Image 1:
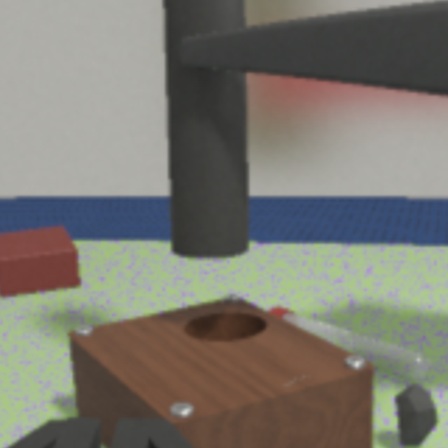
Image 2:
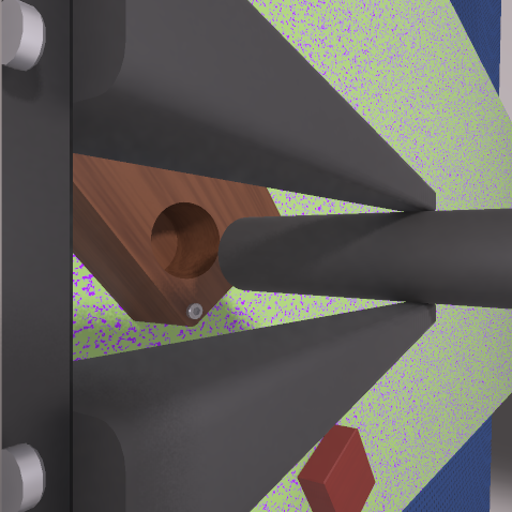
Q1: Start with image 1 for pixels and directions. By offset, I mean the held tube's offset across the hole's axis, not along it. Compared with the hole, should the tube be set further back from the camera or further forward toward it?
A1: Further forward

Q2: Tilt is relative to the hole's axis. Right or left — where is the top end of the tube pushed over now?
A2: It is pushed over to the right.

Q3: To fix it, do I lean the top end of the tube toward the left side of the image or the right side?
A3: Left side

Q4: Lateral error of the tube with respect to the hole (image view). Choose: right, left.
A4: Left
